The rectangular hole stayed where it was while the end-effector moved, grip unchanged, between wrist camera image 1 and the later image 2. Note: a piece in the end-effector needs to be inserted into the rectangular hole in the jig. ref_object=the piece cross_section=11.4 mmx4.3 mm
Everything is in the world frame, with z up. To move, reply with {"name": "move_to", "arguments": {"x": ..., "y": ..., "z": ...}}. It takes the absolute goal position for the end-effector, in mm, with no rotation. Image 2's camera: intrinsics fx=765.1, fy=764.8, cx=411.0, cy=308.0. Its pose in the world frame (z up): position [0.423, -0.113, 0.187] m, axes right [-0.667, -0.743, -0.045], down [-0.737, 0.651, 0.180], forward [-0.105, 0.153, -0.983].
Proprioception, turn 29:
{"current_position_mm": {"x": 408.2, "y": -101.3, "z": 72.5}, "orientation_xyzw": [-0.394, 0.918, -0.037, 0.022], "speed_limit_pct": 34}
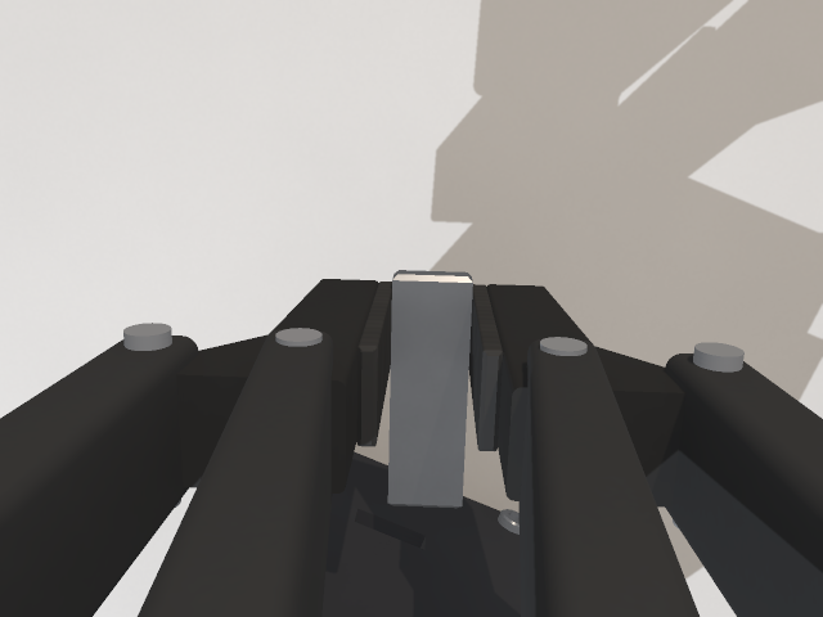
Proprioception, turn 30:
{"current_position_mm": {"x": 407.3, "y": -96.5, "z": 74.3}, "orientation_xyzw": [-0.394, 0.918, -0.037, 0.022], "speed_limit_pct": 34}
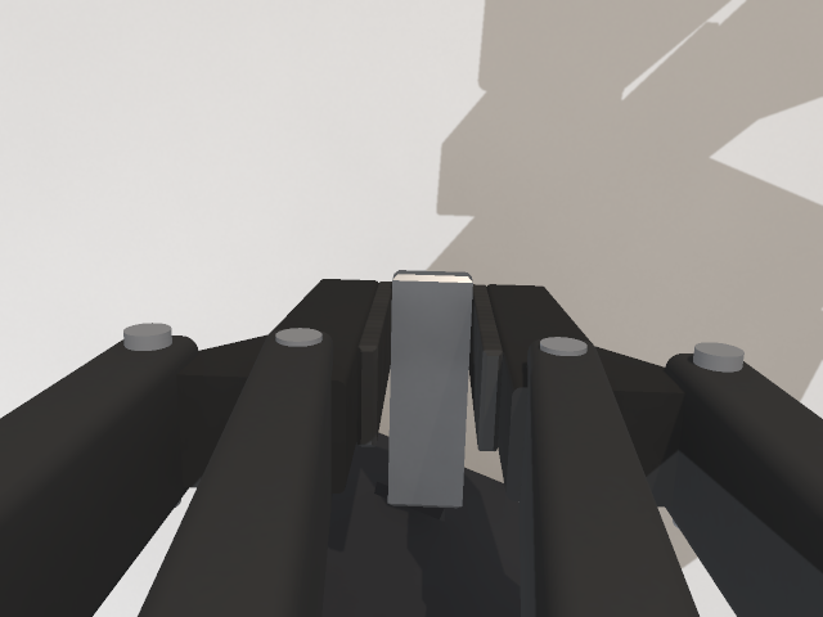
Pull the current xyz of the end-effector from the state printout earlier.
{"x": 407.3, "y": -96.5, "z": 74.3}

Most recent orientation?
[-0.394, 0.918, -0.037, 0.022]
